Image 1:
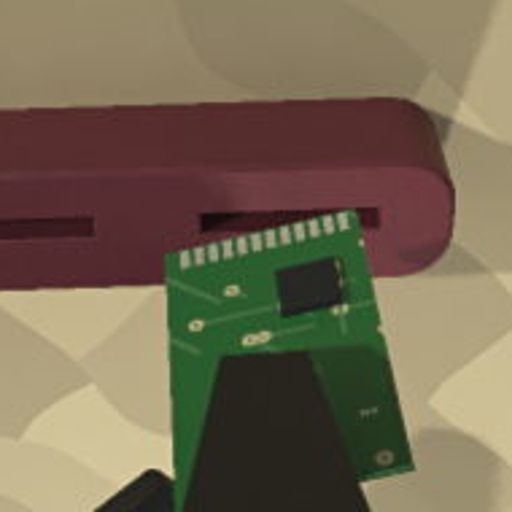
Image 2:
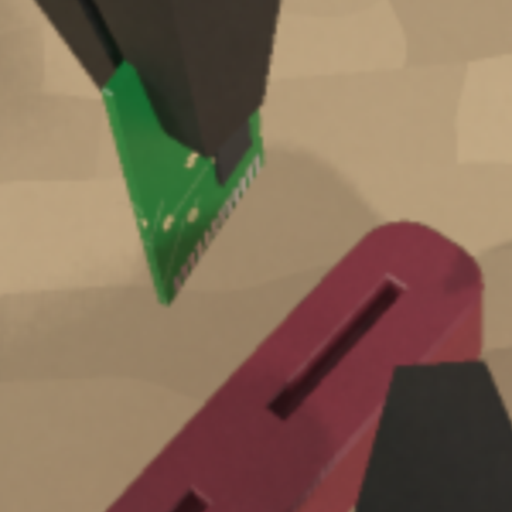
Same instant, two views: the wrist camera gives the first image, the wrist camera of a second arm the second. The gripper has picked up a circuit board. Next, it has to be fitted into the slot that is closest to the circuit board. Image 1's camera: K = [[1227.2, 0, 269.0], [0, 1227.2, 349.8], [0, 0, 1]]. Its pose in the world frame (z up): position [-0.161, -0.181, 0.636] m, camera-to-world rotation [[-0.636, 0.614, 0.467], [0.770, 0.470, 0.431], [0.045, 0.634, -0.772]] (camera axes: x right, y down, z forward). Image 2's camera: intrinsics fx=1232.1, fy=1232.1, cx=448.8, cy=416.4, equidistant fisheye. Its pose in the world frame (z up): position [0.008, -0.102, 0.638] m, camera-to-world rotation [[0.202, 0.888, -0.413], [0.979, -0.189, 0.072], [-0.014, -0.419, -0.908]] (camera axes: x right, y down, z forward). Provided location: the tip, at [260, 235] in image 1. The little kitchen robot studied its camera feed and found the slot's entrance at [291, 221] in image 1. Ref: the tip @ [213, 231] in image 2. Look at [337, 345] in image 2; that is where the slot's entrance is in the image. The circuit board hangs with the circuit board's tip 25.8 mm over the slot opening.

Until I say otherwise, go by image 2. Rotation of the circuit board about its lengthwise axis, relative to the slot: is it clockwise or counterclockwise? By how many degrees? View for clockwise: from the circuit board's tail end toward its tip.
13° counterclockwise

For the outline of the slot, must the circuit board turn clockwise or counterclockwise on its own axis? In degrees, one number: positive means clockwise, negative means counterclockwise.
13
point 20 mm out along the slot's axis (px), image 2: [324, 279]
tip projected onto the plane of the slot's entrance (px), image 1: [254, 140]

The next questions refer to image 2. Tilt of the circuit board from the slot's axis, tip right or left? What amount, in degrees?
4° left

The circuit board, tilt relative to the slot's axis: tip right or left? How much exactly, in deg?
4° left
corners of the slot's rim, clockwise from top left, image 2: [387, 275], [405, 288], [285, 419], [266, 406]
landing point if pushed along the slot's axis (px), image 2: [242, 320]
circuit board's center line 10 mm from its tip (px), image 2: [206, 190]
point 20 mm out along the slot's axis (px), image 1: [299, 296]

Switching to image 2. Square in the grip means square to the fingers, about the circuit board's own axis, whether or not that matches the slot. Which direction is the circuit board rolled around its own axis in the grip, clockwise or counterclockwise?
counterclockwise

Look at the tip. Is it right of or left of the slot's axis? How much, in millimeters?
13.3 mm left

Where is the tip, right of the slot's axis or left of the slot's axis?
left
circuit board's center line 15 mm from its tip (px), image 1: [270, 308]

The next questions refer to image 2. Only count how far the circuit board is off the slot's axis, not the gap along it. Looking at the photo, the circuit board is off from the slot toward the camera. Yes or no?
No
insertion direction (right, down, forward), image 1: [-0.05, -0.63, 0.77]
